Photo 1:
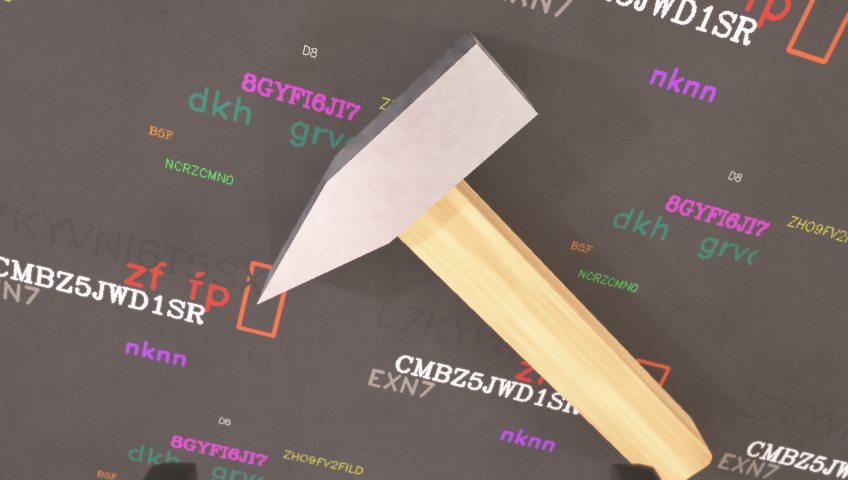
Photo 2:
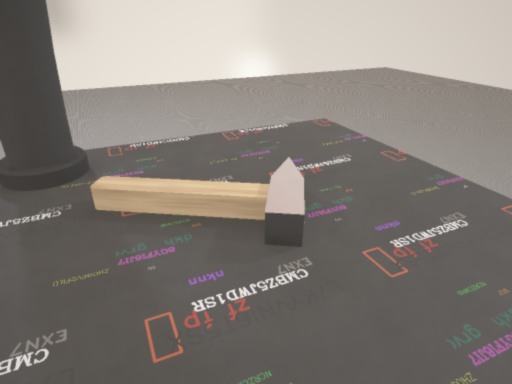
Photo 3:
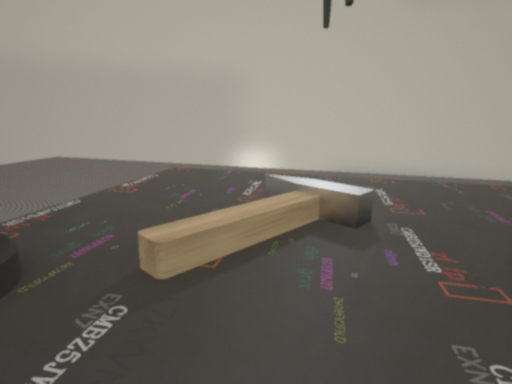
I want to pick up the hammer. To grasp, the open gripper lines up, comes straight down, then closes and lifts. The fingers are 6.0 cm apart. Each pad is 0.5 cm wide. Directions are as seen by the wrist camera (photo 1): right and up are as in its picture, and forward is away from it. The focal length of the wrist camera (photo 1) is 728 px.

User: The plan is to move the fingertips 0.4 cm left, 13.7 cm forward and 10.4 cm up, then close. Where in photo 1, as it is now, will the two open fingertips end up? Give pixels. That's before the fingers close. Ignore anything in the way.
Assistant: (314, 28) and (494, 31)

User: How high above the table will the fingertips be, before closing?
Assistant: 0.6 cm

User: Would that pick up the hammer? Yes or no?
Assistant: No

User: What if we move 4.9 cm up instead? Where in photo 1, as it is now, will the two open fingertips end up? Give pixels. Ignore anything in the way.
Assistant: (197, 133) and (609, 139)

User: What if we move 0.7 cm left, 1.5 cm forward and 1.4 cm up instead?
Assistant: (183, 361) and (544, 363)

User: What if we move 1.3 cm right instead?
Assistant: (288, 473) and (699, 474)

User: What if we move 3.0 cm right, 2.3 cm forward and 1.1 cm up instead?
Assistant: (409, 367) and (746, 369)

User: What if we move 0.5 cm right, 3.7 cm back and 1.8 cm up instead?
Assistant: (123, 404) and (759, 407)

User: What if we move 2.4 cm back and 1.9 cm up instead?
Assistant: (131, 372) and (661, 375)
